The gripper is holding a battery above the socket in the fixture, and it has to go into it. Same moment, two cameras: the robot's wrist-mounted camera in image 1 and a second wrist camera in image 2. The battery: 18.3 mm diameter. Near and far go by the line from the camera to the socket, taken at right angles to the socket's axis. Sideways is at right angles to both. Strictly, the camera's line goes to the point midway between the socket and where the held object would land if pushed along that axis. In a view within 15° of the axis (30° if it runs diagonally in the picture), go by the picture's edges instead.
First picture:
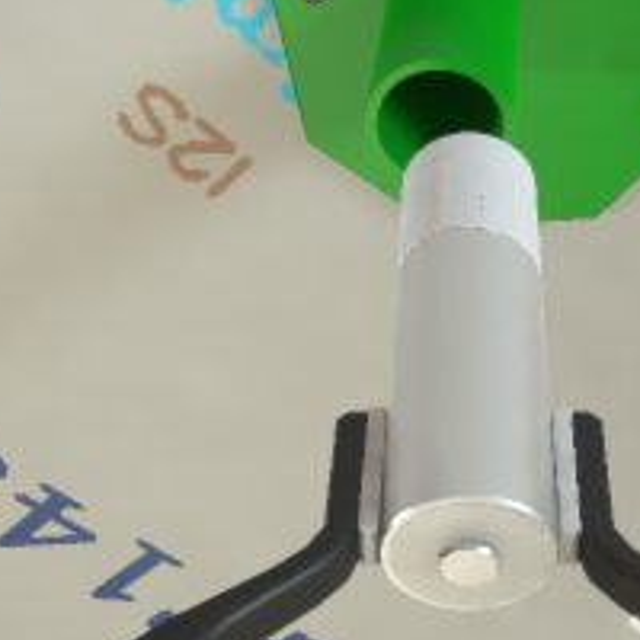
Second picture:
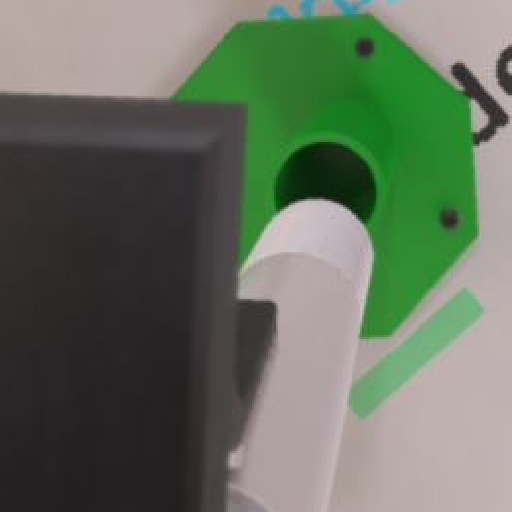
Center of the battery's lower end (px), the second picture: (315, 255)
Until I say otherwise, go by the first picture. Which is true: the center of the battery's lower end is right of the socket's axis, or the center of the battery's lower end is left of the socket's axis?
Right
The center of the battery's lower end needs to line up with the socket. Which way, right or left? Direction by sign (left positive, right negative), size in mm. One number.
4.9
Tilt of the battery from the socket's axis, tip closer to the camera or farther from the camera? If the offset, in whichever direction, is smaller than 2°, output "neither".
neither
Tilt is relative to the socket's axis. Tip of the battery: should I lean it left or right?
Right.
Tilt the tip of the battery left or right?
Right
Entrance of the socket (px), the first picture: (440, 128)
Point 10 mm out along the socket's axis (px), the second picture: (316, 209)
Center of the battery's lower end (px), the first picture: (468, 189)
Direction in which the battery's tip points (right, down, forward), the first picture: [0.00, -0.72, 0.69]
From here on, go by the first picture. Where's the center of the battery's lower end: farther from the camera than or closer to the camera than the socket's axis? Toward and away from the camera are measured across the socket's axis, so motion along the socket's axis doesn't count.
Closer
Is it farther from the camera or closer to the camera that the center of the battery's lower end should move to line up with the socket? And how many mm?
Farther, 1.8 mm
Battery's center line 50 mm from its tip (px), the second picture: (237, 465)
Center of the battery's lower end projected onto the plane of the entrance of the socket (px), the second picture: (330, 221)
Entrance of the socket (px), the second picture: (325, 193)
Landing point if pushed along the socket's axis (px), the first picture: (473, 121)
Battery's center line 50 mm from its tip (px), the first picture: (469, 451)
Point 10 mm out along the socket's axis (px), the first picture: (435, 166)
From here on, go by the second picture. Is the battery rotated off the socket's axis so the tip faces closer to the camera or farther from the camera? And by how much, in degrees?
Closer, 2.2°
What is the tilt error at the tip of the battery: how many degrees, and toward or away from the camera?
2.2° toward the camera
